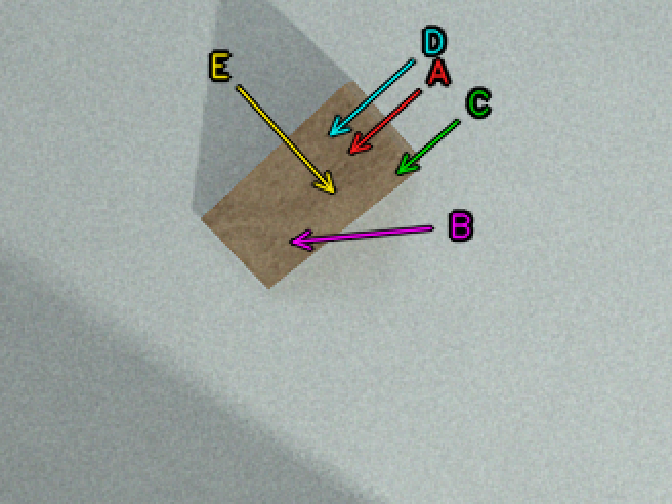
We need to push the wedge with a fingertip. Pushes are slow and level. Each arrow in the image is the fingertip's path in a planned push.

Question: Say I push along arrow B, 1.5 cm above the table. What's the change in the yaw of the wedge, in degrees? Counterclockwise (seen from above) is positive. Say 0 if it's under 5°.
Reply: -15
